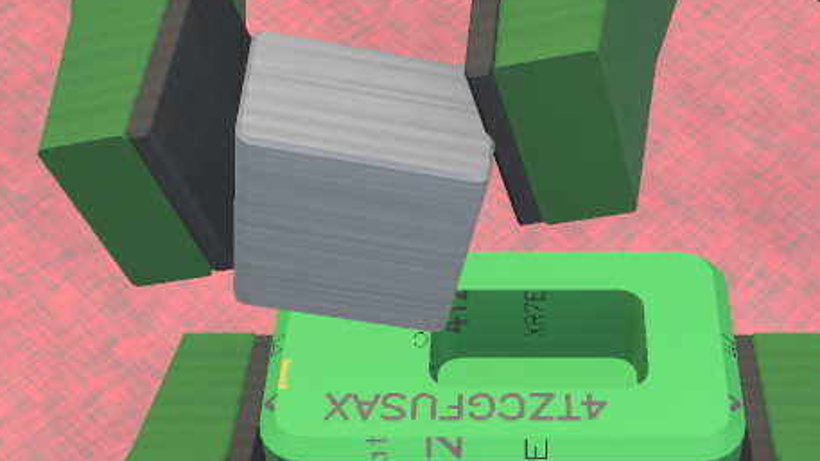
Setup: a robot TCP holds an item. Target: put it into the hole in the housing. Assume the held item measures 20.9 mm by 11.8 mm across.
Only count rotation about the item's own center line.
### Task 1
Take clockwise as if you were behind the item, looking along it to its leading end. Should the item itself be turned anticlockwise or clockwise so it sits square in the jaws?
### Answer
Anticlockwise

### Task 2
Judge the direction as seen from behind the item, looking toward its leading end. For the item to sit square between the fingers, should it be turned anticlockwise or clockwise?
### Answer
Anticlockwise

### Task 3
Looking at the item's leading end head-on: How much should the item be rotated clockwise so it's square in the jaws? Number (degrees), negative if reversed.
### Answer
3

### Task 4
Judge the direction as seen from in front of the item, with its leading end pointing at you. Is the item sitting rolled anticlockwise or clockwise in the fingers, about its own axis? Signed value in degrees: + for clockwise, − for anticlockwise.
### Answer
-3
